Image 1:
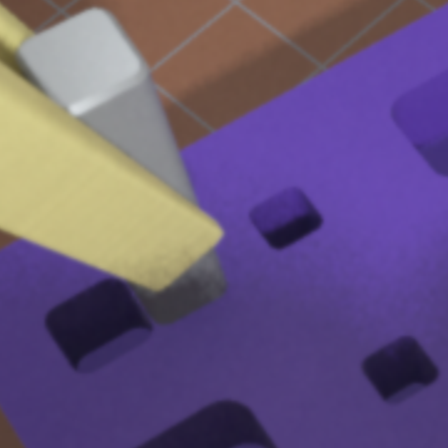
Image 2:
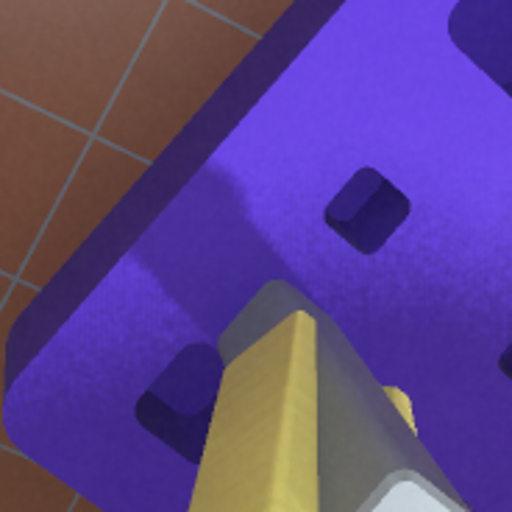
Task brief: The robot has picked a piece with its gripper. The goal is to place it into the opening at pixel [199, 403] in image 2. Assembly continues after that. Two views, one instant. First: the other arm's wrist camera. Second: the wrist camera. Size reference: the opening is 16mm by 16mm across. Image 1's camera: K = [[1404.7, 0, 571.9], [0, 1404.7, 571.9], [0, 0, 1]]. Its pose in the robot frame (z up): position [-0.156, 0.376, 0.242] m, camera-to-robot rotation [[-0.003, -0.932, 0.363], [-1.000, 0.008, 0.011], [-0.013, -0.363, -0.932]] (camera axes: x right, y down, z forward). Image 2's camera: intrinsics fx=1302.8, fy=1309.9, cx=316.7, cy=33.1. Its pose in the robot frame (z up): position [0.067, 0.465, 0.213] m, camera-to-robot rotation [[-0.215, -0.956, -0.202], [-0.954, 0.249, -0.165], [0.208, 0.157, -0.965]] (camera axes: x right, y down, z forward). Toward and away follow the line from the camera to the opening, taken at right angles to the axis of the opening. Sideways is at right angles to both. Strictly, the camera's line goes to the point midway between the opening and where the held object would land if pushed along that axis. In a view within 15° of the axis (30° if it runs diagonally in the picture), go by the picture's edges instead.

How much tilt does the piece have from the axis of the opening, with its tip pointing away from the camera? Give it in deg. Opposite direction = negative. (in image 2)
-2

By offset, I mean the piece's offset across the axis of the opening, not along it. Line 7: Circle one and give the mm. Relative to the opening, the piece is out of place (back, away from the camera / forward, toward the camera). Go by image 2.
Forward, toward the camera, 6.4 mm

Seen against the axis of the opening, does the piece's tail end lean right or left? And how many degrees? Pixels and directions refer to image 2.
Right, 3 degrees

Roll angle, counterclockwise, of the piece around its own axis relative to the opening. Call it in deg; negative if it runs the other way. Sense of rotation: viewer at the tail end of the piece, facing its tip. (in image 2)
-1

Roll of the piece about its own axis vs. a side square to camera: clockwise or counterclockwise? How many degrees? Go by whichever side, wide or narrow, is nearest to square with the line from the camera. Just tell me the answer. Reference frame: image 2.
Counterclockwise, 18 degrees

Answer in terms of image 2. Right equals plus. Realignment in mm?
-14.4 mm
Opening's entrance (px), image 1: (98,325)
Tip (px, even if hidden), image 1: (176,282)
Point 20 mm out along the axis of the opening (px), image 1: (58,261)
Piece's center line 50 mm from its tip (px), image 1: (99,102)
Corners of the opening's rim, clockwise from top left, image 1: (37,316), (116,271), (159,334), (79,380)
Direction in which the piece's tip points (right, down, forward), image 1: [-0.04, 0.33, 0.94]
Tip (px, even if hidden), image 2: (276,335)
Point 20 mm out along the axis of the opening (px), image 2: (217,466)
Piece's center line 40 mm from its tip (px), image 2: (352,464)
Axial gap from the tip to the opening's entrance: 1.6 mm
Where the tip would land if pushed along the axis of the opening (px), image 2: (274,331)
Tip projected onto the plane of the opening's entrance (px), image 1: (179,287)
